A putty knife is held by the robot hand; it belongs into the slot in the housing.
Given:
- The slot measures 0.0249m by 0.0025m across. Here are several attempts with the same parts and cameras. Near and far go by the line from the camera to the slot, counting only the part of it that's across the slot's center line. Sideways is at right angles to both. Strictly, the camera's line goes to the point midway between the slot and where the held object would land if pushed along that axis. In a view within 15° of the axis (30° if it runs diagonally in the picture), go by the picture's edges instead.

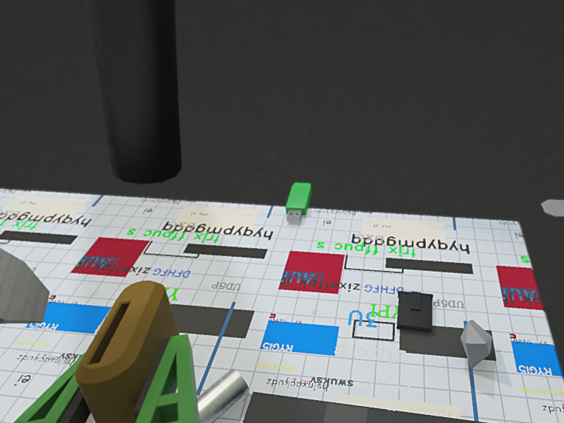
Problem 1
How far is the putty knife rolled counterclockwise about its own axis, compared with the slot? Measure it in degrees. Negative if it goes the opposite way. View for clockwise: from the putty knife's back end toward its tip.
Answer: 14

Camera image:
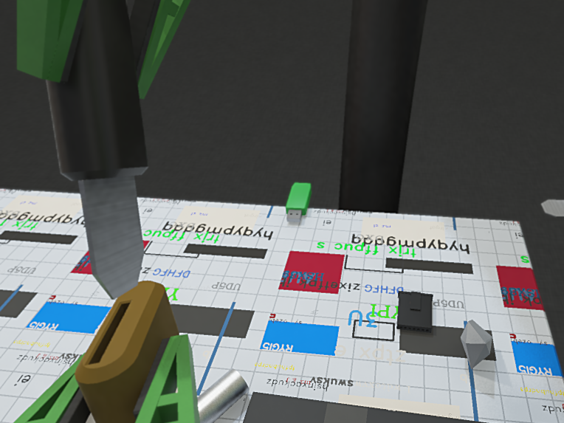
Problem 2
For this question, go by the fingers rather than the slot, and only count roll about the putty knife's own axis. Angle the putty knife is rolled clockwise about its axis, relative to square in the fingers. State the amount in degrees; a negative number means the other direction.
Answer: -6
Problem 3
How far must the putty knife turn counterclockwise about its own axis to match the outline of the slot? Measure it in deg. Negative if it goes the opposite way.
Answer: 8
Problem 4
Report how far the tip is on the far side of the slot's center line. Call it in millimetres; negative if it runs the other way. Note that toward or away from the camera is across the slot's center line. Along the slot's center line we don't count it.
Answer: 0.5
